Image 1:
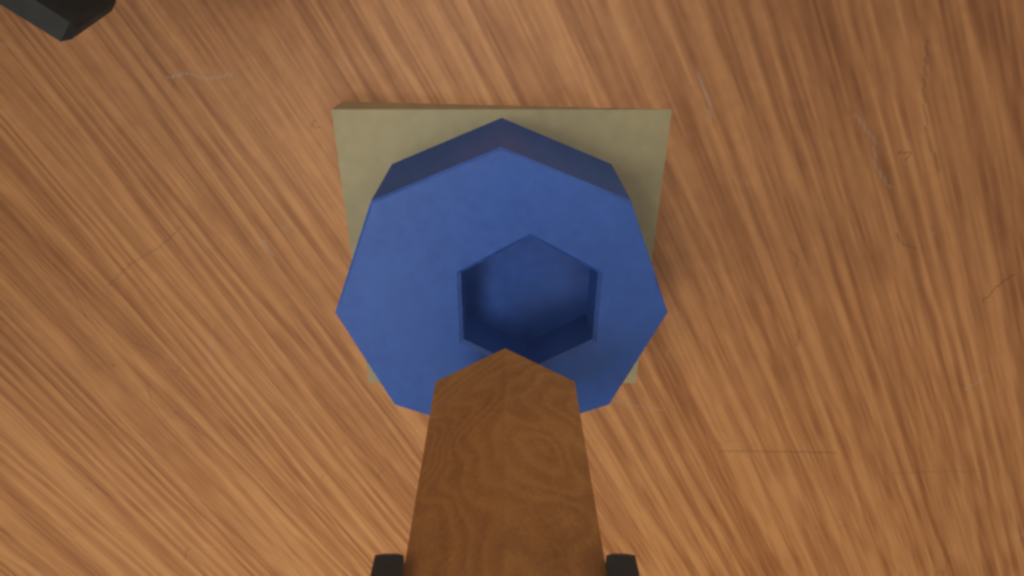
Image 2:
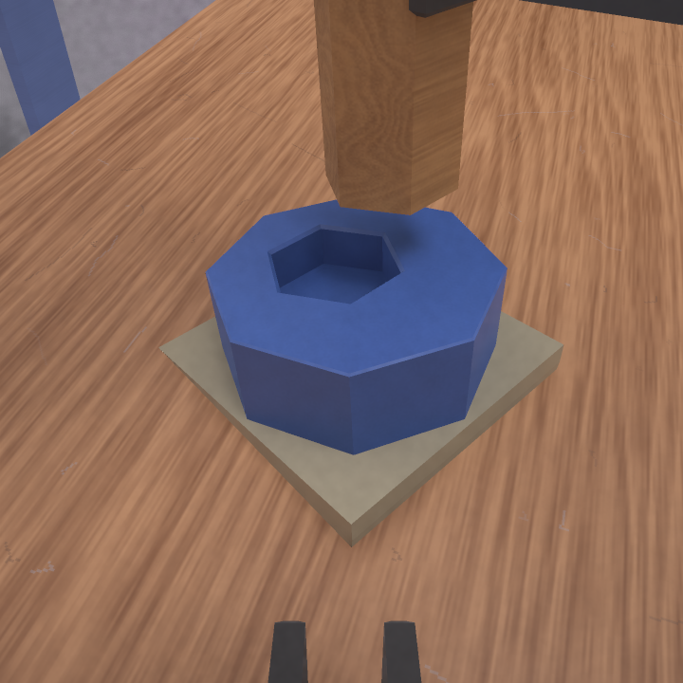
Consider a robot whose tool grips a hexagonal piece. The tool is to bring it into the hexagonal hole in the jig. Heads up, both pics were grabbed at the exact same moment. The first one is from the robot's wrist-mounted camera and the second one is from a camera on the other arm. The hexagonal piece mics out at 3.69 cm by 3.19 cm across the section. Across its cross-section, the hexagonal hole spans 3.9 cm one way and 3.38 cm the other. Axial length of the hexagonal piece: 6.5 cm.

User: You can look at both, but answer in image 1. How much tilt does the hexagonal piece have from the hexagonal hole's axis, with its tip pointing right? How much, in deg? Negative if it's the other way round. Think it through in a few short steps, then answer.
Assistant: Tip at (505, 413)
30 mm back along its center line: (505, 515)
If it were straight, that would be at (505, 515)
The difference has a component of 0.0 px left
At about 5.2 px/mm, that's 0.0 / 5.2 = 0.0 mm
Its rear end leans asin(0.0 / 30) = 0° that way
Answer: 0
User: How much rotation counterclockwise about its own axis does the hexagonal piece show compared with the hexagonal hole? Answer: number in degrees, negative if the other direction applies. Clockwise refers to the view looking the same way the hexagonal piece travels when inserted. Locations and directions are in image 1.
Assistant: 0
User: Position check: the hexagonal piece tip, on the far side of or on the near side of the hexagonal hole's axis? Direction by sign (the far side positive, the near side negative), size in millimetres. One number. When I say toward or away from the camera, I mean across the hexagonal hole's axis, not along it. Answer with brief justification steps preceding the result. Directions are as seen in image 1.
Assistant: Image 1: tip at (505, 413), hexagonal hole at (528, 308)
Image 2: tip at (390, 181), hexagonal hole at (334, 260)
Let g be the gap along the axis, d the offset away from image 1's camera, and s the offset to the right in image 1
s ≈ -6.6 mm
In image 1 it looks 24.2 mm out along the axis: 0.51 g + 0.86 d + 0.04 s = 24.2
In image 2 it looks 20.2 mm out along the axis: 0.83 g + 0.38 d + 0.42 s = 20.2
Solving: g = 20.1 mm, d = 16.5 mm
Answer: +16.5
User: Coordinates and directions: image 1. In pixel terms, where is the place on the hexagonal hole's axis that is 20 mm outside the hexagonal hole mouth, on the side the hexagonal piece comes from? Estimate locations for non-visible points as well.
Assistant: (531, 354)
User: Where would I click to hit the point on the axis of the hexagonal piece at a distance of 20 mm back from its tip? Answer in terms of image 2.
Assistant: (390, 108)
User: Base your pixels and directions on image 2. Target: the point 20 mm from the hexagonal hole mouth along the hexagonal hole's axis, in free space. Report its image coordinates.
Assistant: (329, 197)
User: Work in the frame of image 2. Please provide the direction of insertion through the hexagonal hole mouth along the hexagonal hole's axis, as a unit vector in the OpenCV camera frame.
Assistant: [0.04, 0.75, 0.66]
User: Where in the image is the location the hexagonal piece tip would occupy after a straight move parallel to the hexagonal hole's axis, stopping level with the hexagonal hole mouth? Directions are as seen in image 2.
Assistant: (390, 245)
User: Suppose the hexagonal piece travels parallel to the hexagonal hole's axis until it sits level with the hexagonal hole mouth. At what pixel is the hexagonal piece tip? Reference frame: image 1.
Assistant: (505, 362)
